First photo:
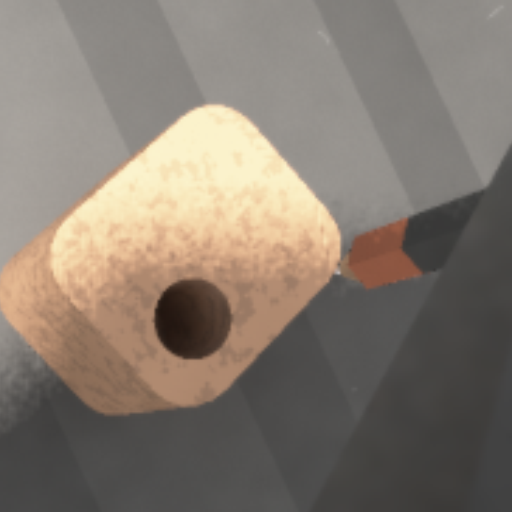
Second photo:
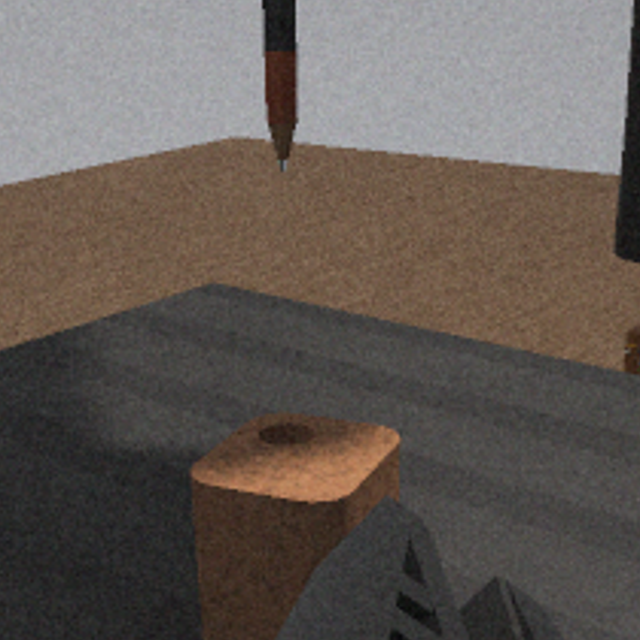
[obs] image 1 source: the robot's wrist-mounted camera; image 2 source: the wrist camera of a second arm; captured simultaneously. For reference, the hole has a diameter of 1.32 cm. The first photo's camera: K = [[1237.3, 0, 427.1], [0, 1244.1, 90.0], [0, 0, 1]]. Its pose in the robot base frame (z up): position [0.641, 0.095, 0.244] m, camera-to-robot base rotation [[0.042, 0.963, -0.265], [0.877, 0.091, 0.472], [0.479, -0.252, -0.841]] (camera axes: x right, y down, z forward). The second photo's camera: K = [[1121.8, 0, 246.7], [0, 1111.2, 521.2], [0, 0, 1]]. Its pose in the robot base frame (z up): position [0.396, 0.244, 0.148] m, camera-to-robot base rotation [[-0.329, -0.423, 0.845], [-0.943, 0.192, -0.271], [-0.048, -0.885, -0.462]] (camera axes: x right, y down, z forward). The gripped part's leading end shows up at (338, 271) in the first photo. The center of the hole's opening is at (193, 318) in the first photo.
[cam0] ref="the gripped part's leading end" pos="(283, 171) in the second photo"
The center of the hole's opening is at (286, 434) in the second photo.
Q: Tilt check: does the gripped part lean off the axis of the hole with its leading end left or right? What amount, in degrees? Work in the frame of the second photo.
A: 0°
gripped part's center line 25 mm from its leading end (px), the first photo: (435, 239)
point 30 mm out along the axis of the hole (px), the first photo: (260, 297)
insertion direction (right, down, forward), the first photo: [-0.48, 0.25, 0.84]
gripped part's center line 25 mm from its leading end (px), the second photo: (280, 42)
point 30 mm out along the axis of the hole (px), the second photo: (282, 309)
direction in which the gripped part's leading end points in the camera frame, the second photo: [0.04, 0.89, 0.46]
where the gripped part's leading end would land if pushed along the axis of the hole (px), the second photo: (291, 433)
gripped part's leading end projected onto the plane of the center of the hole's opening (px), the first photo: (185, 319)
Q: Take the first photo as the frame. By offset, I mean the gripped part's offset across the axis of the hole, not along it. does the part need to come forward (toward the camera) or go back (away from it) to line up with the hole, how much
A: back, 1 mm
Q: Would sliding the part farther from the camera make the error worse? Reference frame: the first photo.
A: No
